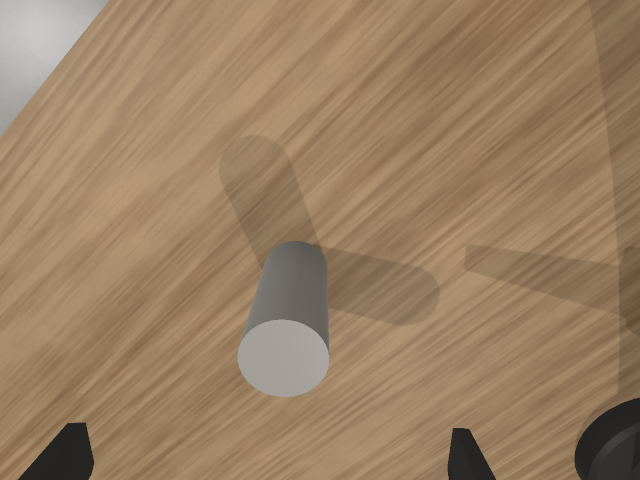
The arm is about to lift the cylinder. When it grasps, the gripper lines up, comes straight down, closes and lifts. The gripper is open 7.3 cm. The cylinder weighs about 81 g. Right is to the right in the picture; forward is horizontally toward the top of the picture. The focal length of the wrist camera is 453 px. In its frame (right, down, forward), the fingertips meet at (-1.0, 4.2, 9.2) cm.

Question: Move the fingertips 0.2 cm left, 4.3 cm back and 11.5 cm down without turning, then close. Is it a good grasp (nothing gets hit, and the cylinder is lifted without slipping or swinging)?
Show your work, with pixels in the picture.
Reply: Open fingertips: (219, 326) and (373, 328)
Their height above the table: 5.1 cm
Way in: clear.
The fingers overlap it by 3.4 cm from their tips.
Width at the pads: 3.6 cm
Once gripped, the pads press on it head-on.
Weight: about 81 g
Center of mass: (290, 306), 0.7 cm horizontally from the middle of where it's gripped
The pads can hold that.
Answer: Yes.

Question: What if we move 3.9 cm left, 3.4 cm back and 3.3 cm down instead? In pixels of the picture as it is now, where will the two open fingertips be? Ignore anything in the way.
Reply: (32, 446) and (277, 450)

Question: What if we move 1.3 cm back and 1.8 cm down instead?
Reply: (134, 429) and (425, 433)

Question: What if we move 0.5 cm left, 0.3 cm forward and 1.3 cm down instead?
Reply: (91, 388) and (412, 393)
